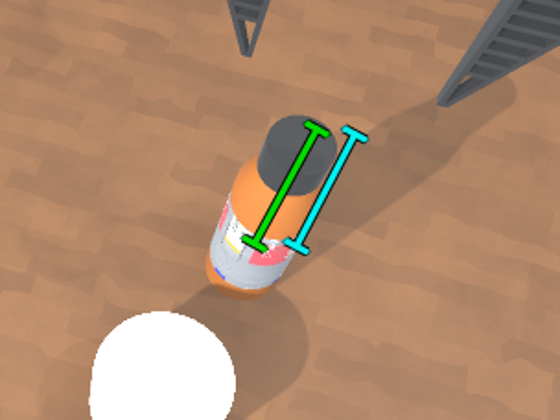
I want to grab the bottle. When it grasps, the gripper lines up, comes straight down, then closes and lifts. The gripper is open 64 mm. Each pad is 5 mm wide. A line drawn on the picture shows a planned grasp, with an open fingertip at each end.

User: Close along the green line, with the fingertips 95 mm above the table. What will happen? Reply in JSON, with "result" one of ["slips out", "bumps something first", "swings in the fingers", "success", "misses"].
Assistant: {"result": "success"}
